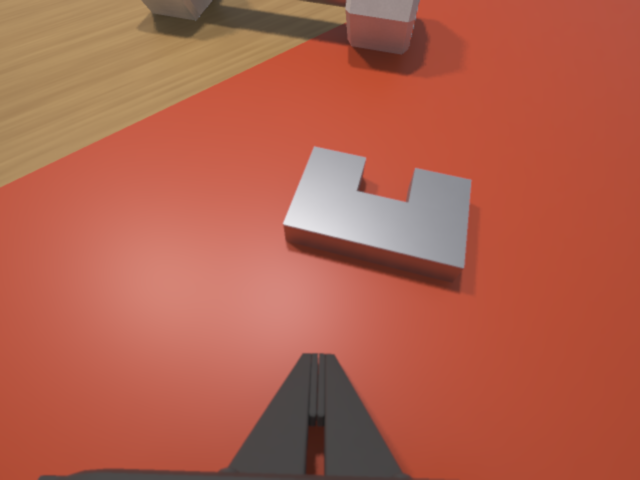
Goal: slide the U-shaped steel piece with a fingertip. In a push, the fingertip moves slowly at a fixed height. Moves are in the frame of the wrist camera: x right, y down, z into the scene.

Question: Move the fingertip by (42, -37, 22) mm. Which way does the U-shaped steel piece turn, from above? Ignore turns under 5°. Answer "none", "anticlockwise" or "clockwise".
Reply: anticlockwise
